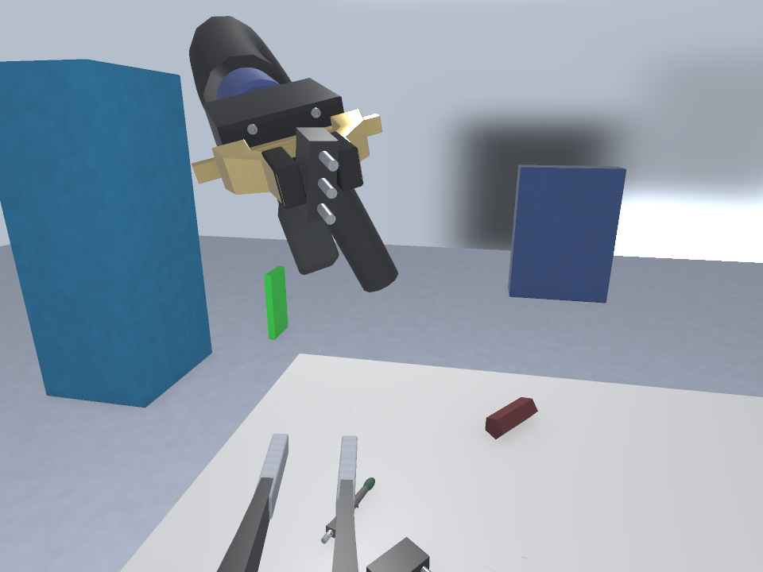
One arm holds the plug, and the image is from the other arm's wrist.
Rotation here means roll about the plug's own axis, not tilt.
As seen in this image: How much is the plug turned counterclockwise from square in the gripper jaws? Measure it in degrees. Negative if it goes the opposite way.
-14
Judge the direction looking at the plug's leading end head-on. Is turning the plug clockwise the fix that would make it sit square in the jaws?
no
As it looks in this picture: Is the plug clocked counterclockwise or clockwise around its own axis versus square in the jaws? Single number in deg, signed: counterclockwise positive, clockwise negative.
-14
